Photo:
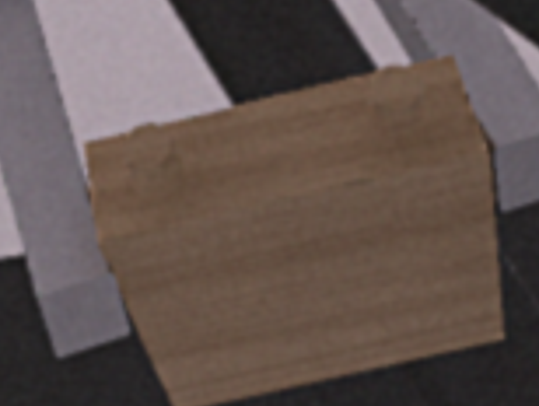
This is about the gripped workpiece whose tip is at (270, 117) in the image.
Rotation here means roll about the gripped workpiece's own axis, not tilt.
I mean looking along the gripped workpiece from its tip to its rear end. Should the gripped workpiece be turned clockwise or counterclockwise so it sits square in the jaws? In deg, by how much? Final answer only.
7.3° counterclockwise
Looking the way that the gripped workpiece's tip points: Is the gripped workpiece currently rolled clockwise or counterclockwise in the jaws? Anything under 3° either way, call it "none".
Counterclockwise
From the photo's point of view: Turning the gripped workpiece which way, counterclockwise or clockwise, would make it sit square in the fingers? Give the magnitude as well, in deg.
7.3° counterclockwise
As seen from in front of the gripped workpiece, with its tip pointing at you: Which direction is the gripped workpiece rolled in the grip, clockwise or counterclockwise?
Clockwise
